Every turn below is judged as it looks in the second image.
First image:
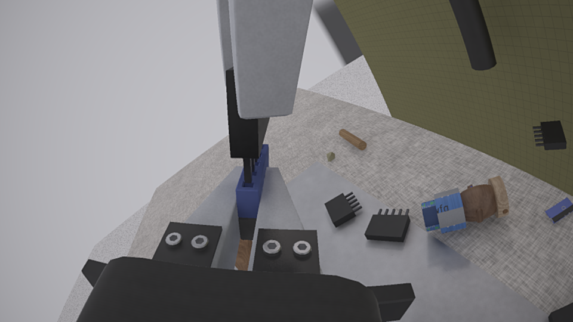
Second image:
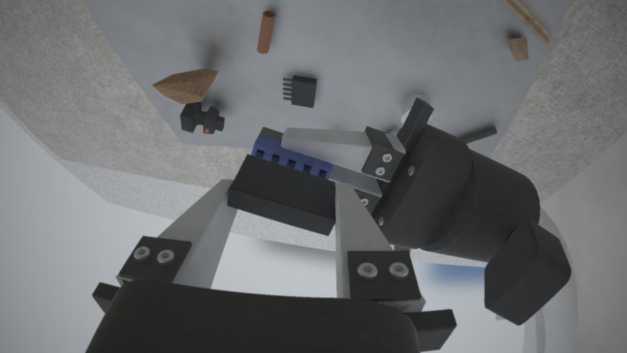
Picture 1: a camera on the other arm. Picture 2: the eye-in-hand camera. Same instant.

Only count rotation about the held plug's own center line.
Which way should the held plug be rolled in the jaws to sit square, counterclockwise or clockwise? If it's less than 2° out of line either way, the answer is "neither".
Counterclockwise
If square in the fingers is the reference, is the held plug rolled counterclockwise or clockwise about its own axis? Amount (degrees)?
19° clockwise
